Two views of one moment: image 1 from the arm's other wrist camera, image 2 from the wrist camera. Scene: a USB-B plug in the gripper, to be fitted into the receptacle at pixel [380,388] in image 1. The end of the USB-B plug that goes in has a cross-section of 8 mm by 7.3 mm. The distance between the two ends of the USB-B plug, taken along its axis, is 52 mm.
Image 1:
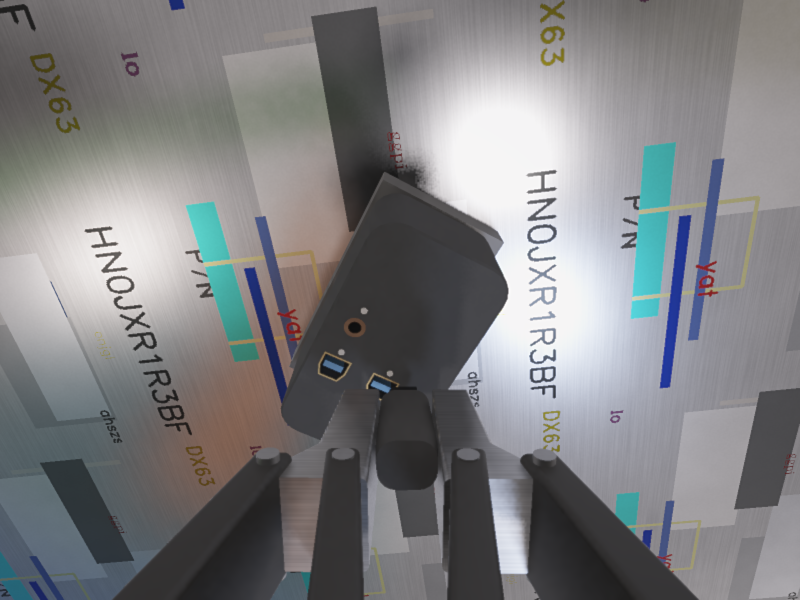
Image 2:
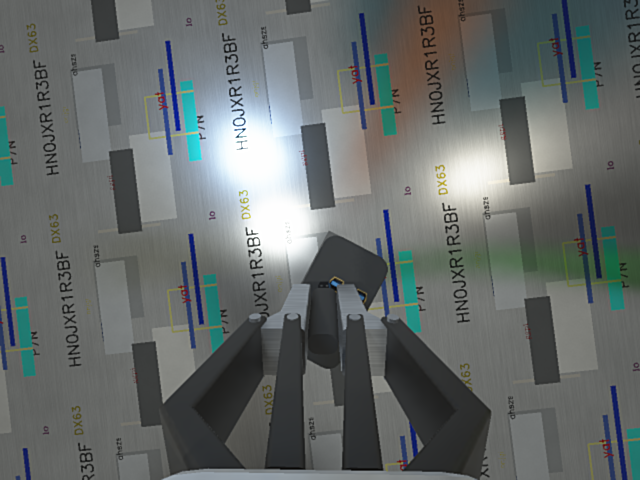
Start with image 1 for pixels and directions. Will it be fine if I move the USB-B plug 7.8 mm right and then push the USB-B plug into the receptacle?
No. That move goes the wrong way. Tilt the USB-B plug's rear end 20° farther from the camera, pivoting on its leading end. Turn it 28° clockwise, as seen from its rear end. Move the USB-B plug 7.8 mm left. Then push it straight in.
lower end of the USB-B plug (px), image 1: (404, 397)
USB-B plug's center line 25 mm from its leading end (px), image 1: (405, 423)
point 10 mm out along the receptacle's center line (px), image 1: (379, 406)
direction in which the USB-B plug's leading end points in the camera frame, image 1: [0.00, -0.10, 1.00]
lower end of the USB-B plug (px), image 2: (324, 286)
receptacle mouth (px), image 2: (336, 284)
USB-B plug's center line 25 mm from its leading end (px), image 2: (323, 309)
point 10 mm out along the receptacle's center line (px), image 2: (336, 287)
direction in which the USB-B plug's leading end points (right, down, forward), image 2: [0.03, -0.34, 0.94]
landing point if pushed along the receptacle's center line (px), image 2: (324, 284)
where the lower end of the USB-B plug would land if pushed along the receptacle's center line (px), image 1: (404, 388)
